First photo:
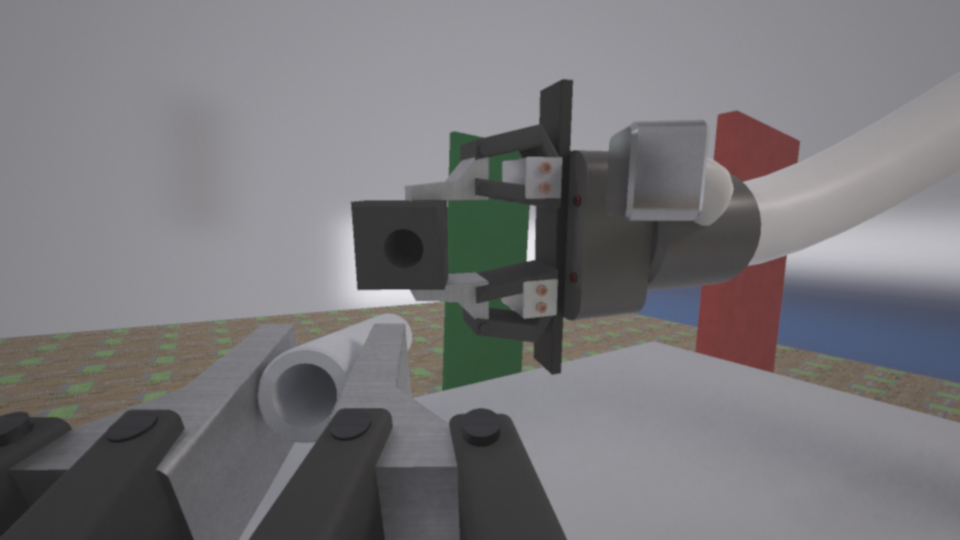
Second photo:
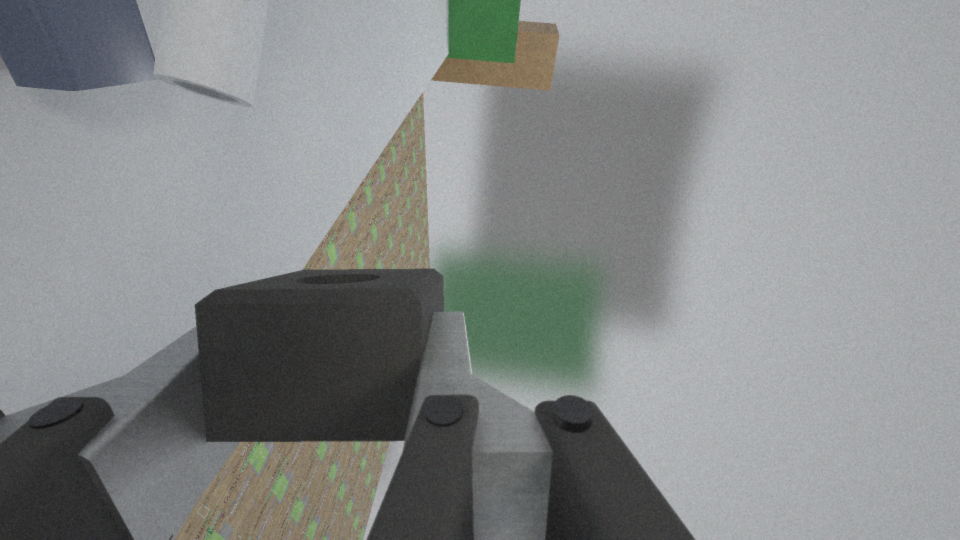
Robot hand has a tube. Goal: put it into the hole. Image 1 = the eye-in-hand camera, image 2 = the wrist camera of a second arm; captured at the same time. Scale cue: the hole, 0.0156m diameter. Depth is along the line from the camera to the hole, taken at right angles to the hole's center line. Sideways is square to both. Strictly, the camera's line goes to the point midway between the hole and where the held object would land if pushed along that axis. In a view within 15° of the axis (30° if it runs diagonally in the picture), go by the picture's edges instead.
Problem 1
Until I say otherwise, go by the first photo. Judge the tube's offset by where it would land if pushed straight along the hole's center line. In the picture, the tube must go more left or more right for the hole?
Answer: More left
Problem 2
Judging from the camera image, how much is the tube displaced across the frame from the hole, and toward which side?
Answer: 0.7 mm toward the right
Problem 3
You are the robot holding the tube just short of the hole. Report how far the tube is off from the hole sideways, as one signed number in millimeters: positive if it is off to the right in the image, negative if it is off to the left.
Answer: +0.7 mm
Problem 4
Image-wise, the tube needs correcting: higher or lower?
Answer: Higher
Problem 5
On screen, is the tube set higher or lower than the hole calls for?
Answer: lower
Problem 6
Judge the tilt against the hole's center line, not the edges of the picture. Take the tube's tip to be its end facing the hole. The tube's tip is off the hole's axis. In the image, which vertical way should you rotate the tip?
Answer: Up
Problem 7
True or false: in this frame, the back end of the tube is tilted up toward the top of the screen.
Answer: True
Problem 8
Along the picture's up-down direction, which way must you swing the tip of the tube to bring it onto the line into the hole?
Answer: Upward
